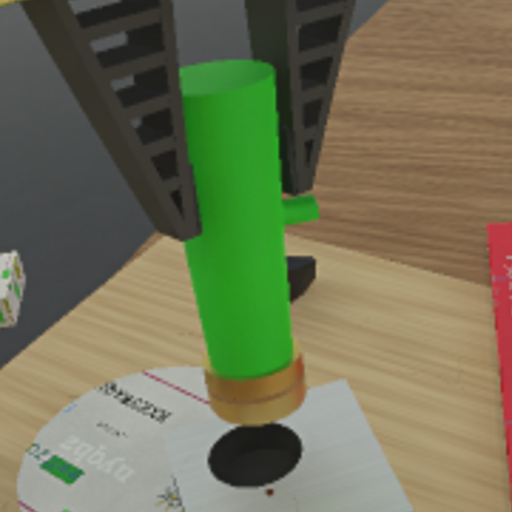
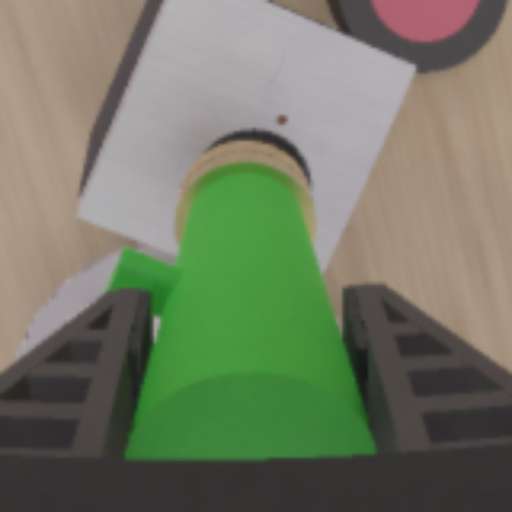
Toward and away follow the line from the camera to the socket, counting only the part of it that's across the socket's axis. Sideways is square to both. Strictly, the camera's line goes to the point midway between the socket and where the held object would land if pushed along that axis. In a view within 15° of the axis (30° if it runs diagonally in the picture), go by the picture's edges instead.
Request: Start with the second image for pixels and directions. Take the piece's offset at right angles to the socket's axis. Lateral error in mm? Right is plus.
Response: -2 mm

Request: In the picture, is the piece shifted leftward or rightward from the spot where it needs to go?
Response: It's shifted leftward.

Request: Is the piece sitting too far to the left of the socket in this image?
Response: Yes

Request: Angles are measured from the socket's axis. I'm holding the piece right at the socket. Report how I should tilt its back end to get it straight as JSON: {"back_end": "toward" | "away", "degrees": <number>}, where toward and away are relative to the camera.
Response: {"back_end": "toward", "degrees": 3}

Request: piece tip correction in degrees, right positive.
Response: -8

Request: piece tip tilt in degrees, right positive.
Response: 8

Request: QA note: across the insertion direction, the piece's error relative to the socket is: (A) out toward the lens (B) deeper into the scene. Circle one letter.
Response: A
